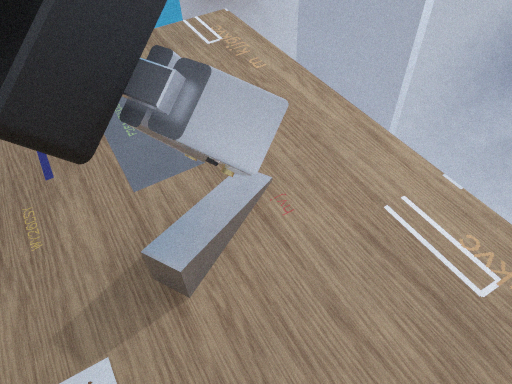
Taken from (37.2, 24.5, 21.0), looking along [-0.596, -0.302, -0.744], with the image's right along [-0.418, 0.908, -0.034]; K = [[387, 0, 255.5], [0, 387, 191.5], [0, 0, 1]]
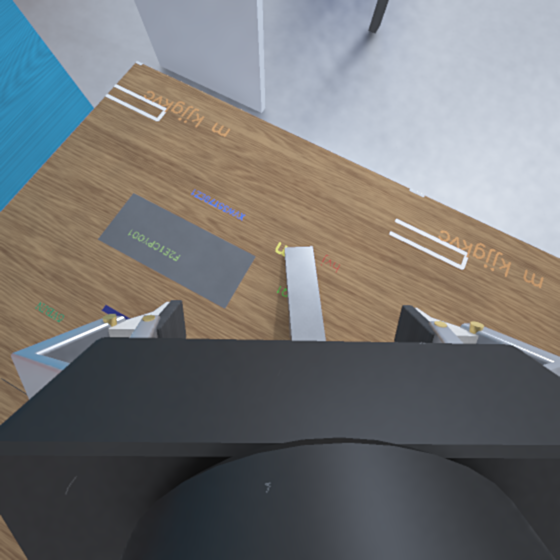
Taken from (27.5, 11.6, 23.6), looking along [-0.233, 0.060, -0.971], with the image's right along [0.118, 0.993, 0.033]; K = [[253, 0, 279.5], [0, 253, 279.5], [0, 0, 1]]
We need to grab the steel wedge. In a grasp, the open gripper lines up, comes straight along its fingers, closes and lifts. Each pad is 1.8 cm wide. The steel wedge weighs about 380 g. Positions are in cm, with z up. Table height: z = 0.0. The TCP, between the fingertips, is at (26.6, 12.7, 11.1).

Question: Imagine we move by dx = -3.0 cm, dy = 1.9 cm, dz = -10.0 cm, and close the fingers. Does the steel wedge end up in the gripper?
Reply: Yes

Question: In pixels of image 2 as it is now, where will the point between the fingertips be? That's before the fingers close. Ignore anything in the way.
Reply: (299, 294)

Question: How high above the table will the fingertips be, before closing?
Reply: 1.0 cm

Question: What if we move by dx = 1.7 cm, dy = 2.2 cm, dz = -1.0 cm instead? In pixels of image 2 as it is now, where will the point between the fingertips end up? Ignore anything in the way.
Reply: (337, 350)

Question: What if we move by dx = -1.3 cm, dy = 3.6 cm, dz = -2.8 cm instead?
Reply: (343, 296)

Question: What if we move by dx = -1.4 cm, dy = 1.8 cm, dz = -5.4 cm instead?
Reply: (308, 304)

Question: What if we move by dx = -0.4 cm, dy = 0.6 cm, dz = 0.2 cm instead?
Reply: (304, 312)
